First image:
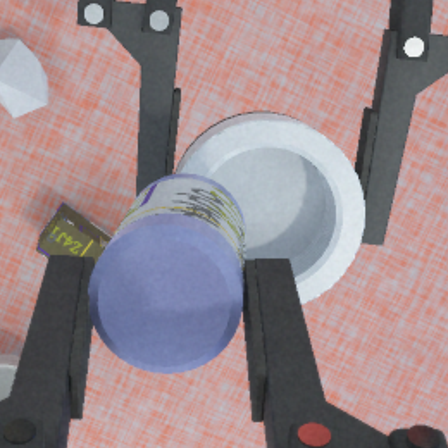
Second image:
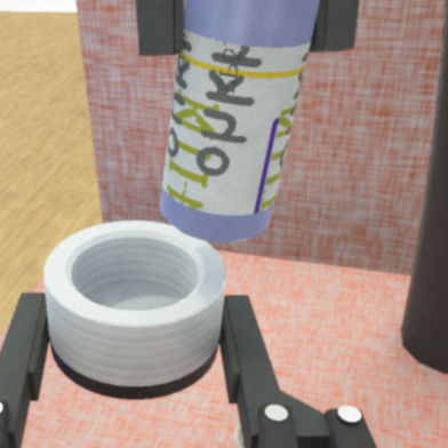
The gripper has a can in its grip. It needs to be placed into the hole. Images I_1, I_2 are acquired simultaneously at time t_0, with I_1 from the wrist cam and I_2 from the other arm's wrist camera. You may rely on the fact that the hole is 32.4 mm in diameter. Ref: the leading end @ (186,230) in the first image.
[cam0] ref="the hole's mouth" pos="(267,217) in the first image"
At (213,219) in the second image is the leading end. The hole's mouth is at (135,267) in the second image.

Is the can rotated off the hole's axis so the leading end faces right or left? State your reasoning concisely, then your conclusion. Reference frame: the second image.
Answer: Leading end at (213,219)
30 mm back along its center line: (234,97)
If it were straight, that would be at (224,98)
The difference has a component of 10.1 px right
At about 4.68 px/mm, that's 10.1 / 4.68 = 2.2 mm
Its tail end leans asin(2.2 / 30) = 4° that way, so its leading end points left
Answer: Left
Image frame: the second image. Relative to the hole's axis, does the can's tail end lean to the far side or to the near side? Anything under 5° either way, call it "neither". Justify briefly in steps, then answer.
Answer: If it were straight, the can would be seen about 59° from end-on
It's seen about 62° from end-on
Its tail end leans 62 - 59 = 3° to the far side, so its leading end points to the near side
Answer: neither
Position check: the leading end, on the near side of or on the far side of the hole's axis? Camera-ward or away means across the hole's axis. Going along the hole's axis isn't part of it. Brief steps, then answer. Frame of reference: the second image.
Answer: Leading end at (213,219), hole at (135,267)
Gap along the axis ≈ 12.5 mm
Pushed straight in, it lands at (209,261)
Its miss has a component of 8.9 px to the far side
Scale that way ≈ 2.26 px/mm
Offset = 8.9 / 2.26 = 3.9 mm
Answer: Far side
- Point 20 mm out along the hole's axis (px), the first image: (275,234)
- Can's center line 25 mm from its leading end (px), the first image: (177,259)
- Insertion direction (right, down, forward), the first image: [0.01, -0.22, 0.98]
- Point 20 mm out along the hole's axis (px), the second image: (136,196)
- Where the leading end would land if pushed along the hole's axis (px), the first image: (185,220)
